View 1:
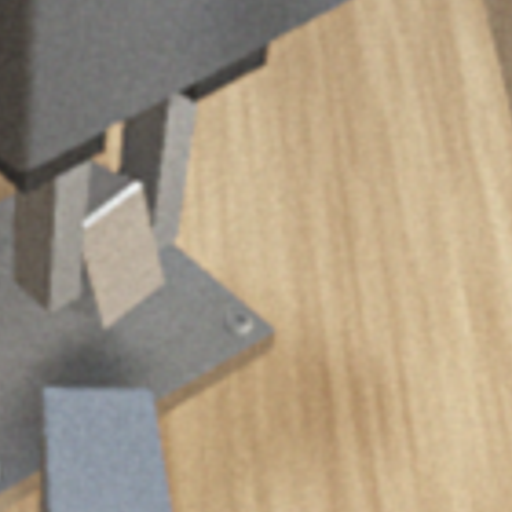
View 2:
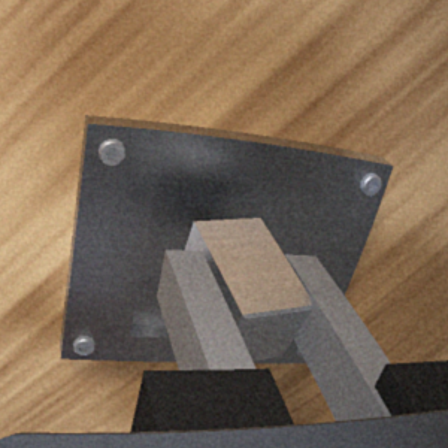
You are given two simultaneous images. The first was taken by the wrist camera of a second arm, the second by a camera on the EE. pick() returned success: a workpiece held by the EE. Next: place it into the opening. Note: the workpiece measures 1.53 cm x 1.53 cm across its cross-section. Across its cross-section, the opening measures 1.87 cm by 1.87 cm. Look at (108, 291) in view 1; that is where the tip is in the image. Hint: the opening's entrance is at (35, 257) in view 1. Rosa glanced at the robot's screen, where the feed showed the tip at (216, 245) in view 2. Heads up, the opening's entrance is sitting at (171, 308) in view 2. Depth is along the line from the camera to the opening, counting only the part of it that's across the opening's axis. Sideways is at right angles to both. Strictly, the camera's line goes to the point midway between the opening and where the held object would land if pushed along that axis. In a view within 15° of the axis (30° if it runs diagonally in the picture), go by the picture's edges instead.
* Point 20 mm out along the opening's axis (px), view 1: (39, 181)
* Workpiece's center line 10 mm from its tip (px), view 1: (97, 252)
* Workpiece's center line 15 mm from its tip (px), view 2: (245, 300)
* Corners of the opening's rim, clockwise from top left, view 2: (141, 275), (216, 279), (198, 338), (129, 336)
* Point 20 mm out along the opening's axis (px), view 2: (189, 363)
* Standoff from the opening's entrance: 11 mm
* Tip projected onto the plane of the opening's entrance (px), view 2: (202, 219)
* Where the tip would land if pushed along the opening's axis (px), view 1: (104, 332)
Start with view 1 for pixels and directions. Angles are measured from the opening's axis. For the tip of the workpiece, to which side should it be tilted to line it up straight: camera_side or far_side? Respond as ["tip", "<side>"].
["tip", "far_side"]
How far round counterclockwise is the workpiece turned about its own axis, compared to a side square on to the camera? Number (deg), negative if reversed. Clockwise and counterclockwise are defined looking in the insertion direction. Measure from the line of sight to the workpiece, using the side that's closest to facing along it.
31
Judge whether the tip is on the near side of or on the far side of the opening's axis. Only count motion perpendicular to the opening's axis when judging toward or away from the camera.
Near side
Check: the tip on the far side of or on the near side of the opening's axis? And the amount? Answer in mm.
20 mm to the near side
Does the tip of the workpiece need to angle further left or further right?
Further left
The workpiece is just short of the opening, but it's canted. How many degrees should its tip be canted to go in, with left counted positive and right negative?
+16°
